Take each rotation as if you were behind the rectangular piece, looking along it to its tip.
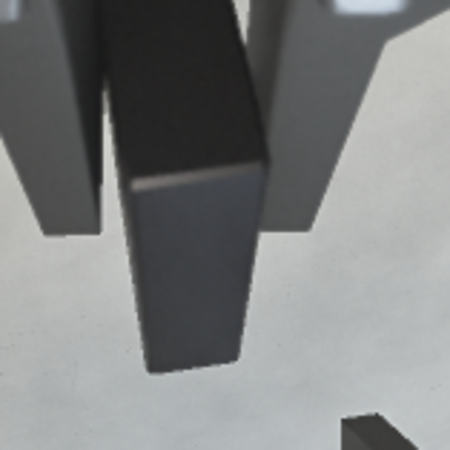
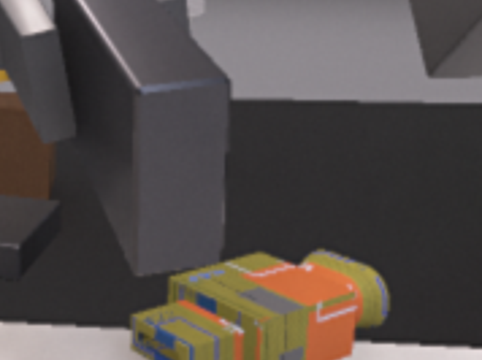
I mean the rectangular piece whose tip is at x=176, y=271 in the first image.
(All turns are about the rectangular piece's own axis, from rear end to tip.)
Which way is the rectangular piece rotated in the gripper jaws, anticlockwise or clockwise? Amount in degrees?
anticlockwise, 8 degrees

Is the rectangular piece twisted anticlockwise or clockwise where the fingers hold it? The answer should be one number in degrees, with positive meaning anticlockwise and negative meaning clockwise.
8
